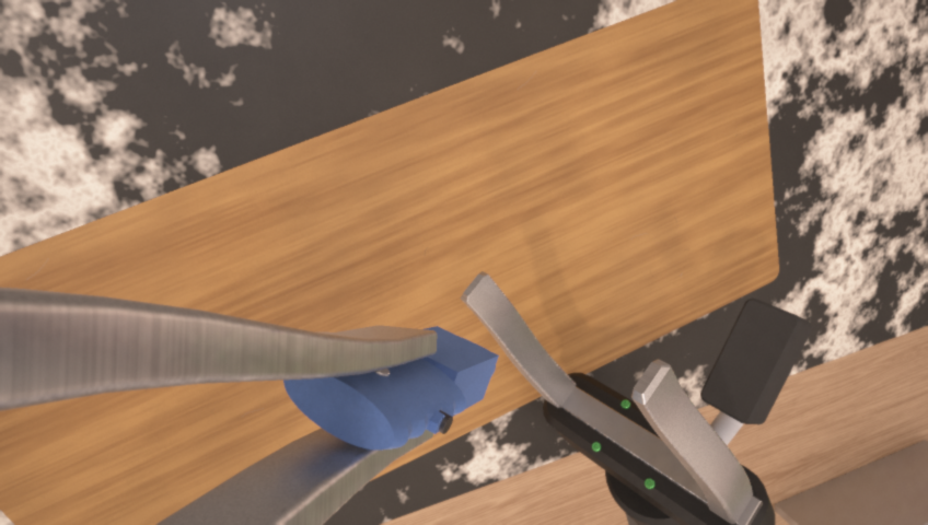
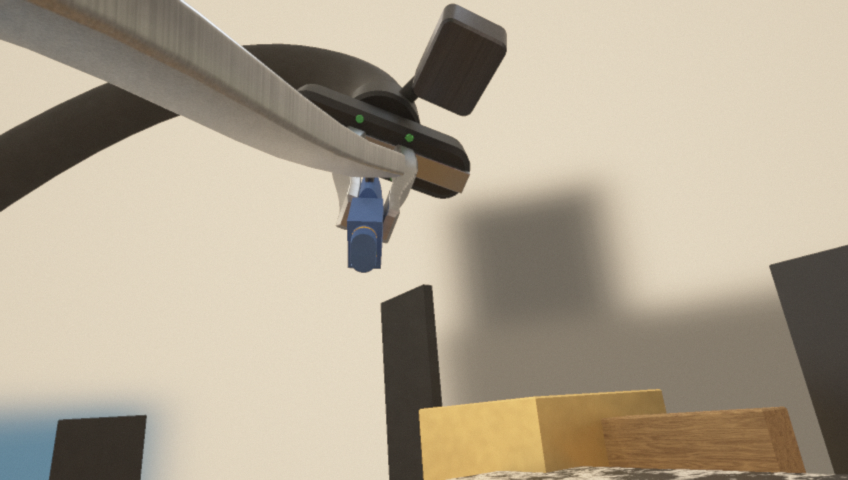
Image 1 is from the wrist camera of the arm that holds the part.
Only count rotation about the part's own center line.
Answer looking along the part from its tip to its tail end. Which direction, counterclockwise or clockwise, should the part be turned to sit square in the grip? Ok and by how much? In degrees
Clockwise, 18.5°

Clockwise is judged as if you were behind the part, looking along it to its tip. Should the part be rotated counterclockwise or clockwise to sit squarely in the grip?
Counterclockwise

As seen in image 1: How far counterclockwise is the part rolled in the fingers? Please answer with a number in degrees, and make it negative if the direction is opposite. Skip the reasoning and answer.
-18.5

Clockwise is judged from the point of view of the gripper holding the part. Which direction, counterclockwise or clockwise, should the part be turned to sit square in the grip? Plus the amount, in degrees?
Counterclockwise, 18.5°
